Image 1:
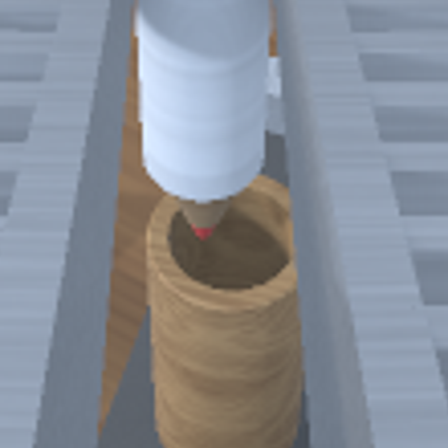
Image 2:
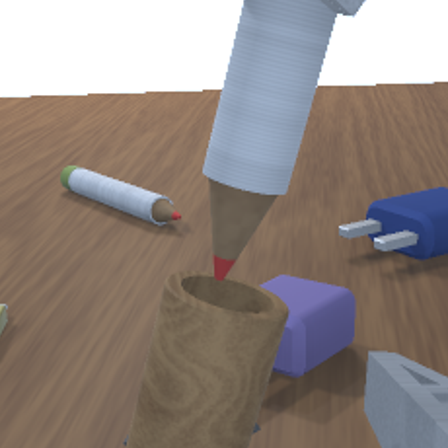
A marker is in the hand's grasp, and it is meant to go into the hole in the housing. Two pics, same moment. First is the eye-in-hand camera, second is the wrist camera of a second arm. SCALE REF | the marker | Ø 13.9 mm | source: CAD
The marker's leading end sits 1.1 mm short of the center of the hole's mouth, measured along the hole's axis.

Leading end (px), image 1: (203, 234)
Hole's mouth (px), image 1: (232, 236)
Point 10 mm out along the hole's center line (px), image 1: (233, 189)
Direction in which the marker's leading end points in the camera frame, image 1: [0.00, 0.72, 0.70]
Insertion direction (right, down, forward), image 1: [0.00, 0.72, 0.70]
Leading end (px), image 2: (218, 279)
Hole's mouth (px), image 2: (227, 293)
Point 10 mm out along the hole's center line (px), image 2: (243, 235)
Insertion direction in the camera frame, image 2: [-0.22, 0.88, 0.41]
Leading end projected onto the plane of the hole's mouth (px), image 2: (217, 285)
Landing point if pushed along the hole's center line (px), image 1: (203, 239)

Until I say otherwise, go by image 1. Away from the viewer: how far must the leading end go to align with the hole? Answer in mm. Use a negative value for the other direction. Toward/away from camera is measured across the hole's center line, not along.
0

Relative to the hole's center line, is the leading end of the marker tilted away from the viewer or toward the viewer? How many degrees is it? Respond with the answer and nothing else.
0°

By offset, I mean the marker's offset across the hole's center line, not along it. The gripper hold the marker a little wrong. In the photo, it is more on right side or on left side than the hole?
Left side

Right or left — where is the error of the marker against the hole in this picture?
Left
